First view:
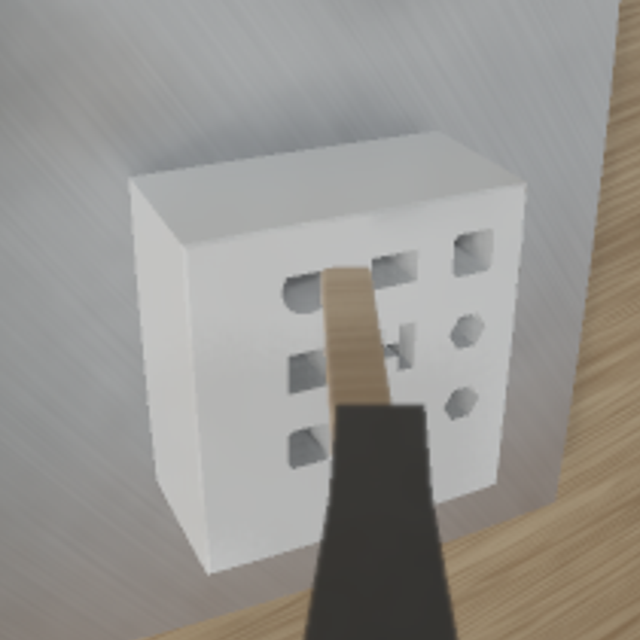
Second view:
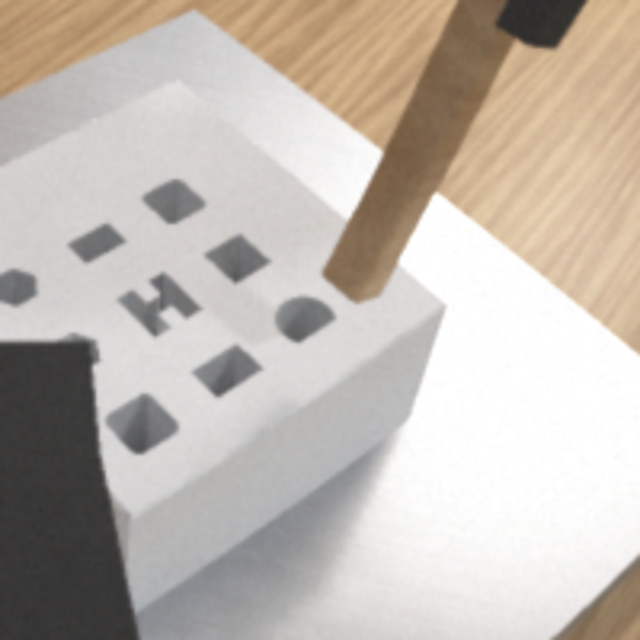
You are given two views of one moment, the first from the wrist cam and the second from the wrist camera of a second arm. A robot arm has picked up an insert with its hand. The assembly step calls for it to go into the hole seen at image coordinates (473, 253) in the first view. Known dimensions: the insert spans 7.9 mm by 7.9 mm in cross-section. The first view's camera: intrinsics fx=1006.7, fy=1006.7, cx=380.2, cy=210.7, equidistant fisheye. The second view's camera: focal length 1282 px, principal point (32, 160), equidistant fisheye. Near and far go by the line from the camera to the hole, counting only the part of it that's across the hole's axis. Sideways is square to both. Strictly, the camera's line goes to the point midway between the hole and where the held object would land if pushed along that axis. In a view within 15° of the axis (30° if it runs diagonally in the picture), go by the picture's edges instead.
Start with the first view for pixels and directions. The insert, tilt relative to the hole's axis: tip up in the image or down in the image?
up
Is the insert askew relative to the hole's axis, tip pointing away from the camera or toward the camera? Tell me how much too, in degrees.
away, 18 deg
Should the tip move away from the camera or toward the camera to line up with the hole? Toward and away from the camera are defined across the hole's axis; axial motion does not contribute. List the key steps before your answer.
The first view: tip at (346, 289), hole at (473, 253)
The second view: tip at (351, 284), hole at (141, 423)
Let g be the gap along the axis, d the offset away from the first view's camera, and s the offset downward in the first view
s ≈ 18.8 mm
In the first view it looks -13.0 mm out along the axis: 0.67 g + 0.74 d - 0.05 s = -13.0
In the second view it looks 30.5 mm across the axis (right is positive): -1.0 d + 0.04 s = 30.5
Solving: g = 14.9 mm, d = -29.7 mm
=> away
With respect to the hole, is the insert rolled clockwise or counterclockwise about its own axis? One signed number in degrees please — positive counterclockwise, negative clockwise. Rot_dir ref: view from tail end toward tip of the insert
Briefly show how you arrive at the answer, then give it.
Across its tip, its midline runs from (321, 290) to (371, 288)
Matched to the hole, that would run from (321, 289) to (371, 288)
So it's rolled about 2° counterclockwise
=> 2
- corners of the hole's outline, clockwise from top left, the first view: (454, 235), (495, 227), (491, 269), (452, 278)
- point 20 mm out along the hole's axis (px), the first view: (535, 297)
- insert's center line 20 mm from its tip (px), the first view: (353, 354)
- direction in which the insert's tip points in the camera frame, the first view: [-0.08, -0.39, 0.92]
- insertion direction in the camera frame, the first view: [-0.47, -0.36, 0.81]
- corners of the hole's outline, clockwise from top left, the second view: (100, 418), (146, 390), (183, 428), (136, 458)
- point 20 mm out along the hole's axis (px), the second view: (148, 342)
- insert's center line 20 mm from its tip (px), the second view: (408, 176)
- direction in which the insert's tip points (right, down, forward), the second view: [-0.31, 0.83, 0.47]
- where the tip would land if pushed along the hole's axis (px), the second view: (336, 346)
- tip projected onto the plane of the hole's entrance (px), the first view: (307, 252)
